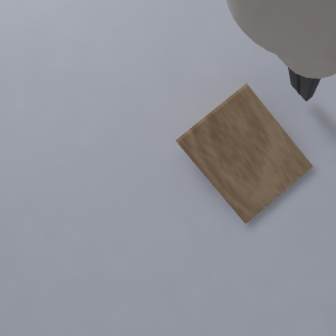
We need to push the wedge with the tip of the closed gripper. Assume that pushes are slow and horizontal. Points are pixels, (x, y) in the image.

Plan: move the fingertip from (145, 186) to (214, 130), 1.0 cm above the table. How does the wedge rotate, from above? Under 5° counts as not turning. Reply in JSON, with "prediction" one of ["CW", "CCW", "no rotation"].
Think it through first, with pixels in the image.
In the image, it goes mostly right.
The center of mass is at (238, 145).
The push's line passes above the center of mass.
Pushing right, above the center of mass, turns it clockwise.
Answer: {"prediction": "CW"}
